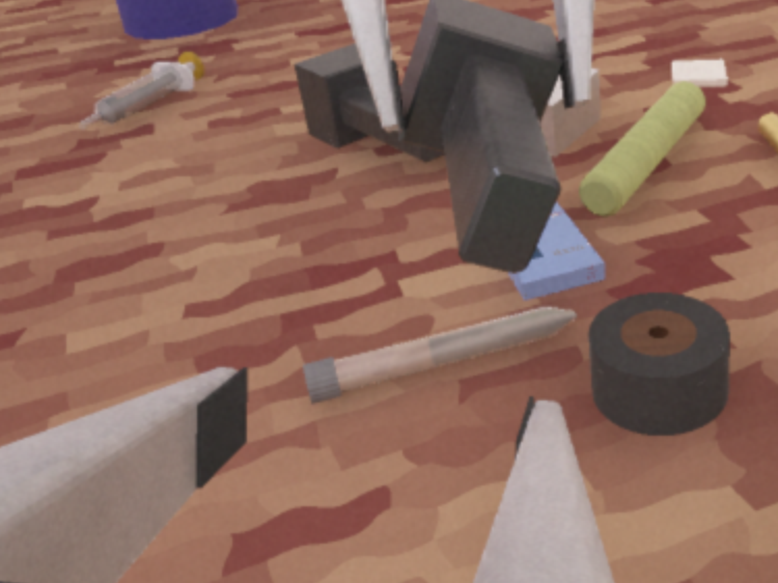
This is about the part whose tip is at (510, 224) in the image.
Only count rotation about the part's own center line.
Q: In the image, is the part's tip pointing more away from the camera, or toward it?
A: toward
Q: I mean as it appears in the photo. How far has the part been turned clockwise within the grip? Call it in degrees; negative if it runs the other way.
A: 25
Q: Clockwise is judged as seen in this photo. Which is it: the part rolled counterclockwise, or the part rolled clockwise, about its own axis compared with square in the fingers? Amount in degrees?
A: clockwise, 25°
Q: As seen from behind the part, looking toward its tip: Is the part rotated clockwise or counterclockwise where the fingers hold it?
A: counterclockwise
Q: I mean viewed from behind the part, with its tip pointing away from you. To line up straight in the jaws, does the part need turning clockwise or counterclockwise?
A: clockwise
